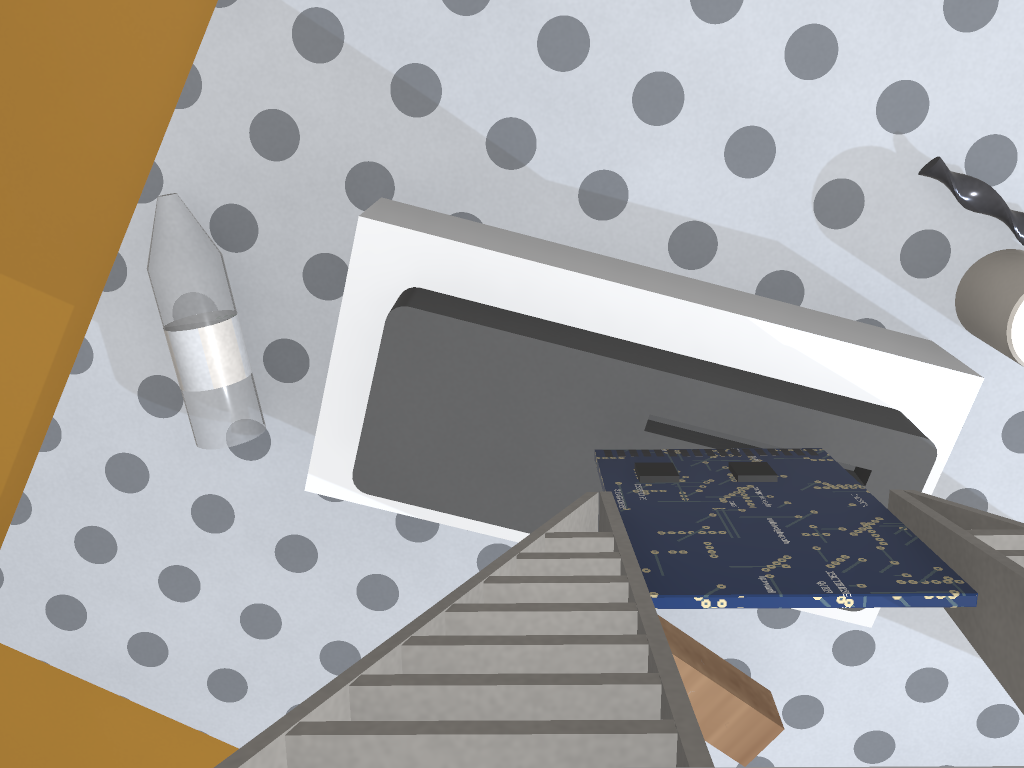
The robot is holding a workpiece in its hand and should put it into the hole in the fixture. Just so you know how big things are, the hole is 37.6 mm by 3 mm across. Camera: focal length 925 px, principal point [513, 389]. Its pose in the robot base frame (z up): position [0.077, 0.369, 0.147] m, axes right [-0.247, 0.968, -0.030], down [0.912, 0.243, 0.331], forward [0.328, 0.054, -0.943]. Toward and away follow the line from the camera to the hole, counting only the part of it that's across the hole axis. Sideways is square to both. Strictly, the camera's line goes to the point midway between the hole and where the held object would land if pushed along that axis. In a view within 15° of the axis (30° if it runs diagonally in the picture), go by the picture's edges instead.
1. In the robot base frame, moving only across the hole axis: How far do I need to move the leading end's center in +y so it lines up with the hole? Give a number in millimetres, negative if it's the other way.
+8.3
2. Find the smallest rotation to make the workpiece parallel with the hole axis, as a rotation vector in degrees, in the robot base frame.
[0, 6, 0]
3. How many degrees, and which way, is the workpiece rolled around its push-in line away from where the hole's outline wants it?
15° counterclockwise.
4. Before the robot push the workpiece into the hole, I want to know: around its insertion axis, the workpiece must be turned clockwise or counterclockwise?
Clockwise
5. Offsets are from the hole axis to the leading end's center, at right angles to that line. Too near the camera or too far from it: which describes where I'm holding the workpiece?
Too near the camera.
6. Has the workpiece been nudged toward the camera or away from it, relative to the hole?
Toward it
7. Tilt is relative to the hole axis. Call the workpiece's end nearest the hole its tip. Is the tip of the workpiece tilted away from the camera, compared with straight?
Yes
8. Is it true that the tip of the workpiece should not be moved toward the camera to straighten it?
No
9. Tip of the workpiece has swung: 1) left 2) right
1
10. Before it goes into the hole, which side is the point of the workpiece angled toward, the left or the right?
It's angled toward the left.
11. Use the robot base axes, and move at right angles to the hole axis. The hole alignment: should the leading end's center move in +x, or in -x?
-x
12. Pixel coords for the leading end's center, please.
[707, 453]
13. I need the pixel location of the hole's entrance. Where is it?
[758, 450]
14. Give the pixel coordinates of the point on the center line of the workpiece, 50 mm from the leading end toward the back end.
[800, 594]
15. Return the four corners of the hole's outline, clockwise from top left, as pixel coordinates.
[649, 414], [872, 470], [865, 486], [644, 430]
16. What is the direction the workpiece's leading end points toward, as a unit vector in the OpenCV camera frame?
[0.00, -0.24, 0.97]
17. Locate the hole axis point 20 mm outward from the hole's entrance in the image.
[789, 506]
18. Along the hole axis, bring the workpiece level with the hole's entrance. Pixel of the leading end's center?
[705, 448]
